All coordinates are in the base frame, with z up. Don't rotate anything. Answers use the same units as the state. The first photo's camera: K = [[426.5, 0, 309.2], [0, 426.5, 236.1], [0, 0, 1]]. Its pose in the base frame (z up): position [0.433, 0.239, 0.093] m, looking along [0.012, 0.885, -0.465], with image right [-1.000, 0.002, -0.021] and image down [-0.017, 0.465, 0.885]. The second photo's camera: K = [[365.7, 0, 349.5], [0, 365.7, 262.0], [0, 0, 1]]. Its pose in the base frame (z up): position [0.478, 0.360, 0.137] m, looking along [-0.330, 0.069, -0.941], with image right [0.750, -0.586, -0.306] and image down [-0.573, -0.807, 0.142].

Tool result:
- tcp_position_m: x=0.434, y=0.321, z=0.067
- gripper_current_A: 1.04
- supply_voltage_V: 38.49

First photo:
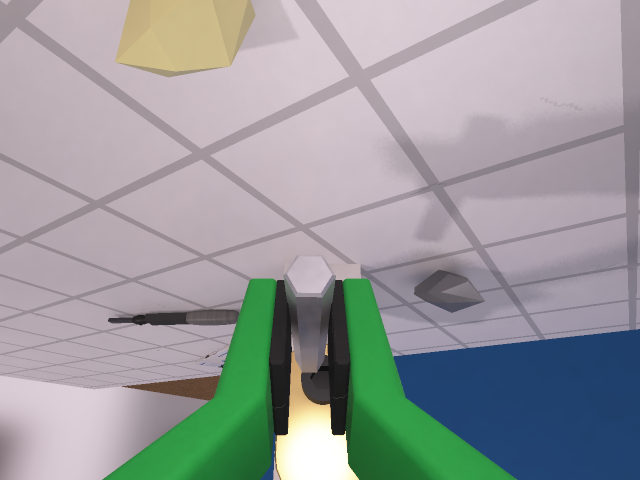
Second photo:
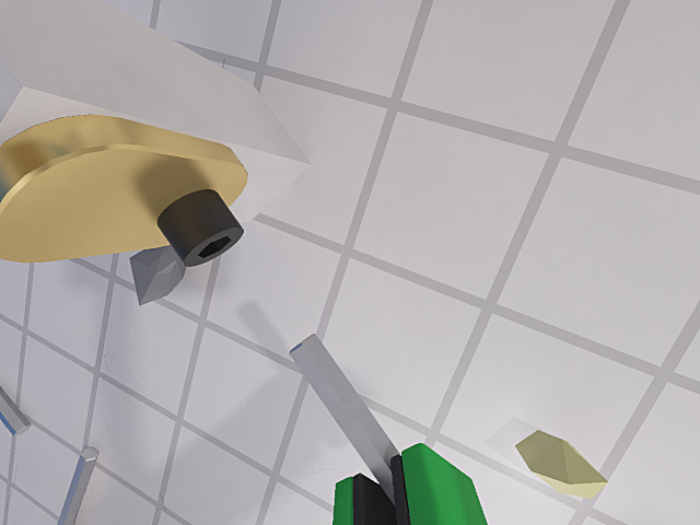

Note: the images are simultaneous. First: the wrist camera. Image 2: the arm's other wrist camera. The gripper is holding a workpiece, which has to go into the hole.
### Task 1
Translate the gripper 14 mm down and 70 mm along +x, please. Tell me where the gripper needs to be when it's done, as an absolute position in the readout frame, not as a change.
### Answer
x=0.504, y=0.321, z=0.053
